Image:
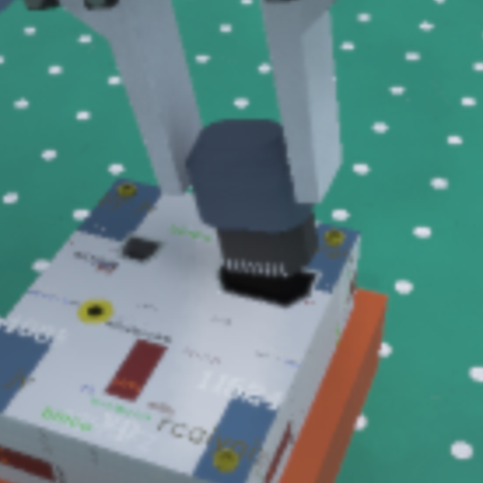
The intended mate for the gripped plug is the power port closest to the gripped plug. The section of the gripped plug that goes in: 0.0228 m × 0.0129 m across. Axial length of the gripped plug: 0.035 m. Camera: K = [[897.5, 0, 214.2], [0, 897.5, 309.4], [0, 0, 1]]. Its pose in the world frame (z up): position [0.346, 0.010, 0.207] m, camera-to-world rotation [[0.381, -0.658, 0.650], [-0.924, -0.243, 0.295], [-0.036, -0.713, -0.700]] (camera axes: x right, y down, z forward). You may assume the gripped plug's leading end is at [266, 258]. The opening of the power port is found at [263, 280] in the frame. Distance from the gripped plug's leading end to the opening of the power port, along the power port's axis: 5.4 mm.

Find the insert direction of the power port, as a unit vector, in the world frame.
[0.00, 0.00, -1.00]

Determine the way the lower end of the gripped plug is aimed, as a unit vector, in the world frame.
[0.00, -0.19, -0.98]

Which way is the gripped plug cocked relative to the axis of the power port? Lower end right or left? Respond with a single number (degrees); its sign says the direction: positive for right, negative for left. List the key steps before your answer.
Lower end at [266, 258]
30 mm back along its center line: [243, 152]
If it were straight, that would be at [267, 155]
The difference has a component of 23.9 px left
At about 4.52 px/mm, that's 23.9 / 4.52 = 5.3 mm
Its back end leans asin(5.3 / 30) = 10° that way, so its lower end points right
Answer: +10

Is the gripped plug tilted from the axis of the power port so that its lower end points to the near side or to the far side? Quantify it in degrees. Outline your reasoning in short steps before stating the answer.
If it were straight, the gripped plug would be seen about 49° from end-on
It's seen about 53° from end-on
Its back end leans 53 - 49 = 4° to the far side, so its lower end points to the near side
Answer: Near side, 4°

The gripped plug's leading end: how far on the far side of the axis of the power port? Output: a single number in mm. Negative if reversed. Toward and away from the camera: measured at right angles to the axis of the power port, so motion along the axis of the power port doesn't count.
+2.1

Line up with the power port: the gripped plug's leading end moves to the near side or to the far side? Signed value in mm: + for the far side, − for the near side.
-2.1

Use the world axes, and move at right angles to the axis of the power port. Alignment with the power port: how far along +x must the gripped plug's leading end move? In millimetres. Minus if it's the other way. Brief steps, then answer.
Move right ≈ -0.8 mm, along [0.34, -0.94, 0.00]
Move to the far side ≈ -2.1 mm, along [0.94, 0.34, 0.00]
x: -0.8 × 0.34 + -2.1 × 0.94 = -2.2 mm
Answer: -2.2

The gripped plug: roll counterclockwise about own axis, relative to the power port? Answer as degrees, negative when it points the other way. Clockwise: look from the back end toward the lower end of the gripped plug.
0

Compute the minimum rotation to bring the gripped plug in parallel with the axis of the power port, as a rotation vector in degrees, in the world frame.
[11, 0, 0]
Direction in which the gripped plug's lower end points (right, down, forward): [0.21, 0.75, 0.63]
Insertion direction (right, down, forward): [0.04, 0.71, 0.70]
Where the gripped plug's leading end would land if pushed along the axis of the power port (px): [266, 274]
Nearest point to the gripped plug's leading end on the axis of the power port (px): [263, 264]
